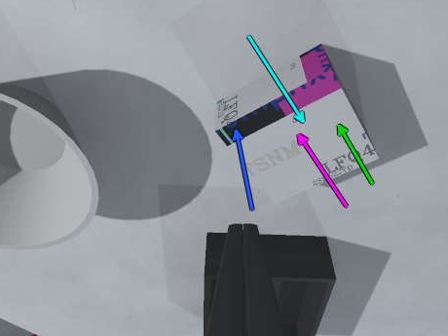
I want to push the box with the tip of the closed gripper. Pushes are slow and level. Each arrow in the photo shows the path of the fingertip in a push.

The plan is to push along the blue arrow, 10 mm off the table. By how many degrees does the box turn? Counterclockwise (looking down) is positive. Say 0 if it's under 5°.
-16
